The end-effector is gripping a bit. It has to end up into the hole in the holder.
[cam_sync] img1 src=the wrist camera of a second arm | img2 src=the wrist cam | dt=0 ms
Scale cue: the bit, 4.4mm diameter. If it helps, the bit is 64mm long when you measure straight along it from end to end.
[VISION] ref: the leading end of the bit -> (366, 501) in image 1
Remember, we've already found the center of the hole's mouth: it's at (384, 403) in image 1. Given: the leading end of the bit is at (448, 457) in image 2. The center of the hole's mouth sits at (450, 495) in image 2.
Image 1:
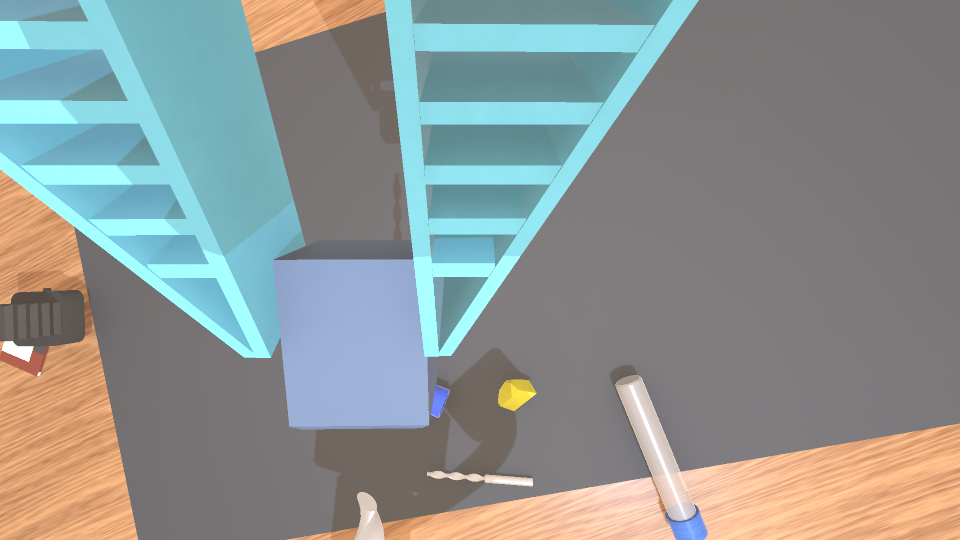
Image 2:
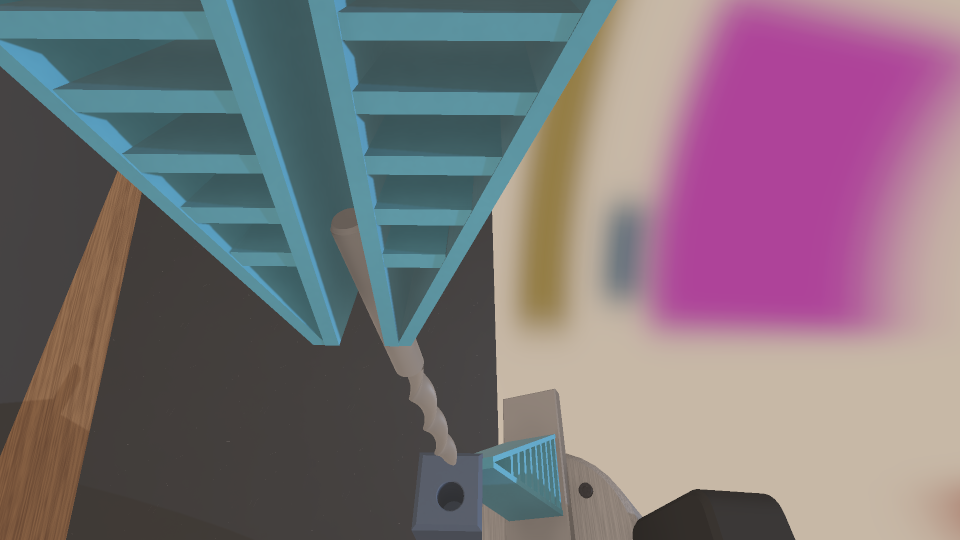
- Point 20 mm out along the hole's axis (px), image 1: (390, 527)
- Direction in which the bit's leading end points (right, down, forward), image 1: [0.04, -0.95, -0.32]
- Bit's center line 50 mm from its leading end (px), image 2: (383, 301)
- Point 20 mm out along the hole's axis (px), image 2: (445, 465)
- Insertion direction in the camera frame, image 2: [0.00, 0.67, 0.74]
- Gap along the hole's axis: 15.4 mm
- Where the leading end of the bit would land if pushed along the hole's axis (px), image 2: (451, 481)
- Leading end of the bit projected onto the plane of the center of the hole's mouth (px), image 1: (361, 404)

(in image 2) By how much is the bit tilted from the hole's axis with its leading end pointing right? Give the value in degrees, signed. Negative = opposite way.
+5.9

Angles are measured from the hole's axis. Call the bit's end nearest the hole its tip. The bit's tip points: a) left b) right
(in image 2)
b

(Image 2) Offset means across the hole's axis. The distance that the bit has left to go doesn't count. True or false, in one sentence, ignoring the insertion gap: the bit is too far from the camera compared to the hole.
True, it is too far from the camera.

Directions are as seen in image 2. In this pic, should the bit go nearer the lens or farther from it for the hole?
Nearer

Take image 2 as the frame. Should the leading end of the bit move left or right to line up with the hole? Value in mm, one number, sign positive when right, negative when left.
-0.9

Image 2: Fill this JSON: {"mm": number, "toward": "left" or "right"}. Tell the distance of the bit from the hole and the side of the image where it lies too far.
{"mm": 0.9, "toward": "right"}

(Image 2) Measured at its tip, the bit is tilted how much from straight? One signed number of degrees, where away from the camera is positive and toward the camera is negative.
-3.4°

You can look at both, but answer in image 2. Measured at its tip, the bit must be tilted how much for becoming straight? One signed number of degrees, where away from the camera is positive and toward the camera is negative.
+3.4°

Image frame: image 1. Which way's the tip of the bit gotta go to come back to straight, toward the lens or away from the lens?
Away

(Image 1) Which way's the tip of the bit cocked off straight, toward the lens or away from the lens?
Toward
